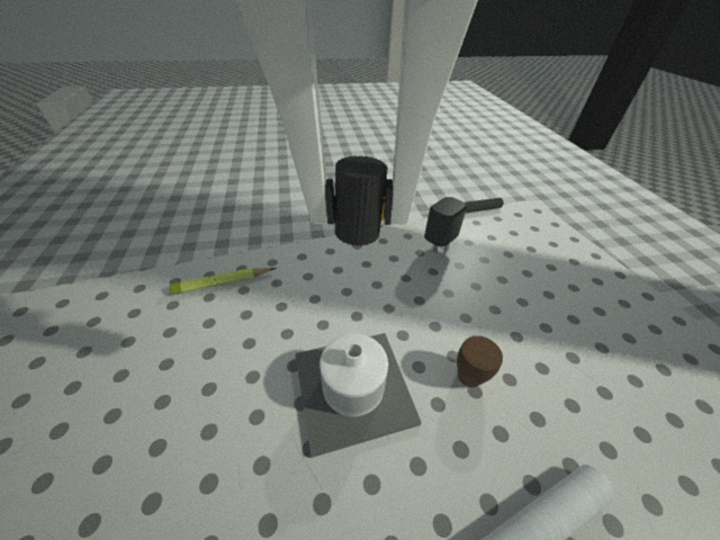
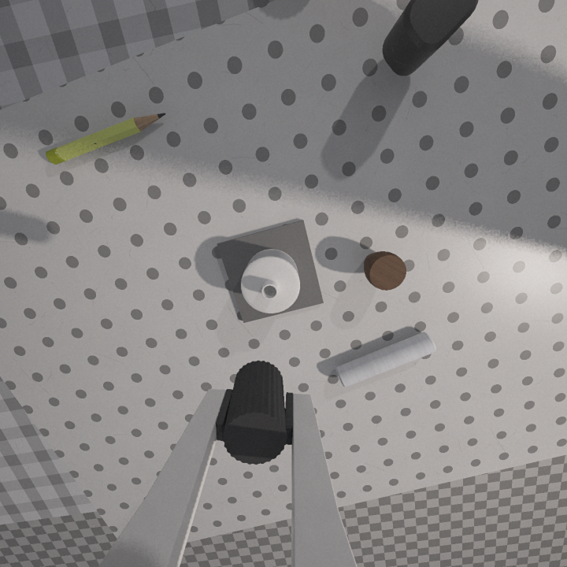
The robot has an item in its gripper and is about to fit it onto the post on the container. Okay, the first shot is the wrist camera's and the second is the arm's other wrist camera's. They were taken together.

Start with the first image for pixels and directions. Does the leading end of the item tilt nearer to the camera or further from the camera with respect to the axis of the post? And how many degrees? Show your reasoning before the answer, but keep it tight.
Leading end at (357, 232)
20 mm back along its center line: (360, 183)
If it were straight, that would be at (358, 184)
The difference has a component of 1.1 px further from the camera
At about 1.49 px/mm, that's 1.1 / 1.49 = 0.7 mm
Its back end leans asin(0.7 / 20) = 2° that way, so its leading end points nearer to the camera
So: 2 deg nearer
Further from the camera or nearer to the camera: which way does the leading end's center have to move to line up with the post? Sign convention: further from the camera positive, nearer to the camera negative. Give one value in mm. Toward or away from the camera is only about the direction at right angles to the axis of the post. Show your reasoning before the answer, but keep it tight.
The first image: leading end at (357, 232), post at (354, 350)
The second image: leading end at (259, 381), post at (269, 291)
Let g be the gap along the axis, d the offset away from the first image's camera, and s the offset to the right in the first image
s ≈ -0.1 mm
In the first image it looks 43.3 mm out along the axis: 0.53 g + 0.85 d = 43.3
In the second image it looks 32.3 mm out along the axis: 0.33 g - 0.94 d - 0.11 s = 32.3
Solving: g = 87.5 mm, d = -3.6 mm
So: 3.6
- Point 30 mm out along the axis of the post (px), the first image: (355, 318)
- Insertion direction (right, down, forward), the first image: [-0.03, 0.72, 0.69]
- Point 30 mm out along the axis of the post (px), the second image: (267, 309)
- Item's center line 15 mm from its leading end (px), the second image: (257, 410)
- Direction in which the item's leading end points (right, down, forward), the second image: [-0.04, -0.26, 0.96]
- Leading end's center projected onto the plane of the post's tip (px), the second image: (269, 297)
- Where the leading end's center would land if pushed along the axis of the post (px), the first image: (354, 356)
